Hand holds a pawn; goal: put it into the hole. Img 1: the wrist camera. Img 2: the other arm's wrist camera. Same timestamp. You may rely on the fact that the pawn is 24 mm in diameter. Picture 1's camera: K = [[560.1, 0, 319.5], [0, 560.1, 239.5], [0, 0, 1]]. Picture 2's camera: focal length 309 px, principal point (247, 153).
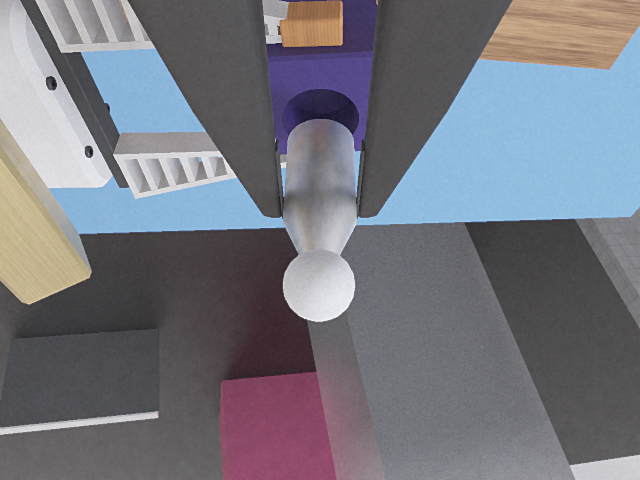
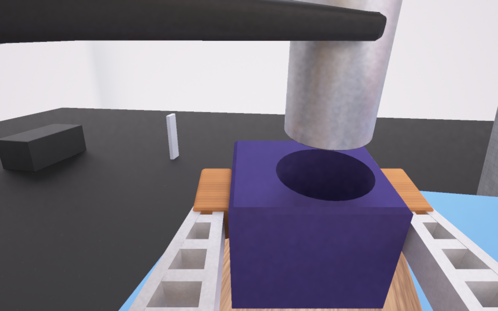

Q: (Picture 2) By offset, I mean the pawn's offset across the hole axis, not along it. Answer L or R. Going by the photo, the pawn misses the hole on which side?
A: L
